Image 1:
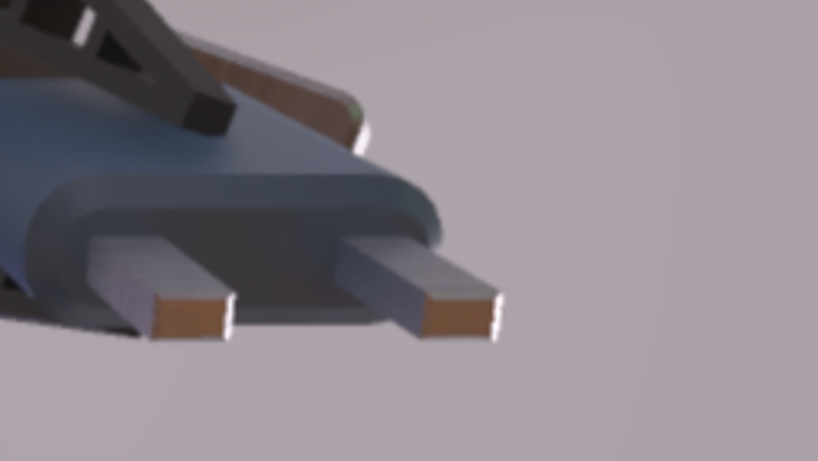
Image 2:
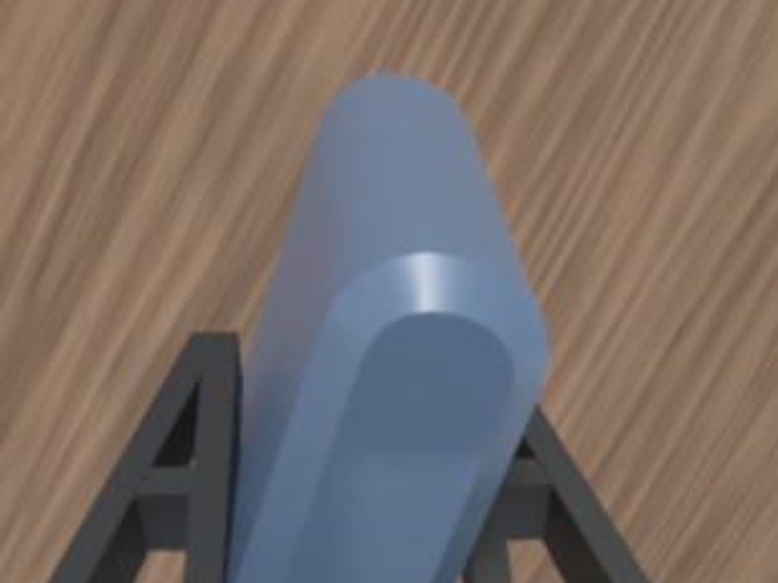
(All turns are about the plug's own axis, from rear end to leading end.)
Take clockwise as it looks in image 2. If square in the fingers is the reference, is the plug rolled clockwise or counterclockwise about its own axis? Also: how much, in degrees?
clockwise, 19°

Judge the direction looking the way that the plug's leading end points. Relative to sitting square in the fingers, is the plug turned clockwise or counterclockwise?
clockwise

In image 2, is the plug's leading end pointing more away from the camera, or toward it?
away
